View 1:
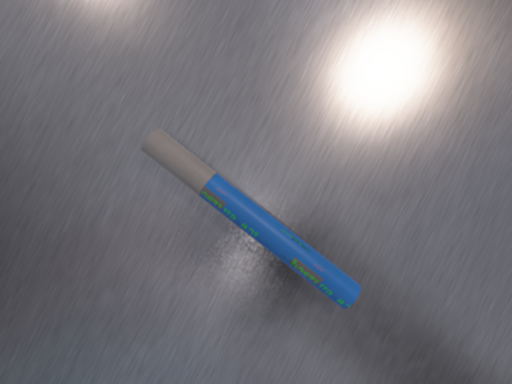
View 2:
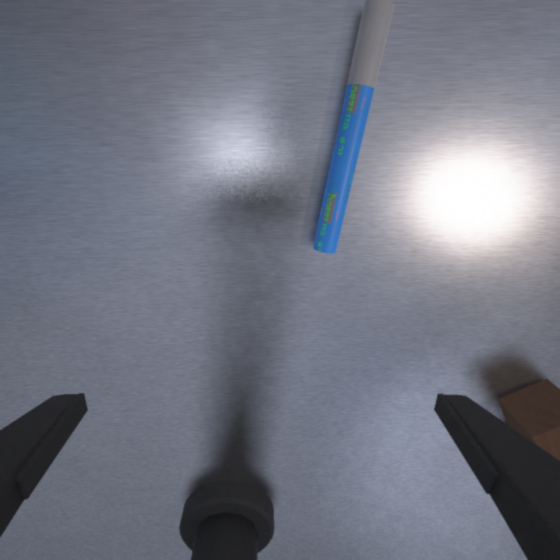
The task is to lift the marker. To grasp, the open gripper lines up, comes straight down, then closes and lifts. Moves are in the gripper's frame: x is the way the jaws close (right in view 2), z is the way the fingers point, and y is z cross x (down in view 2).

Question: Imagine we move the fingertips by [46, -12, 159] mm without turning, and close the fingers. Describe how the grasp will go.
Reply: It's held firmly, and lifts cleanly.

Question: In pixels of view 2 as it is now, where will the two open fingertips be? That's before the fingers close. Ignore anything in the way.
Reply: [268, 221] and [398, 224]

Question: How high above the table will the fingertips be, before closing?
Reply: 5 mm
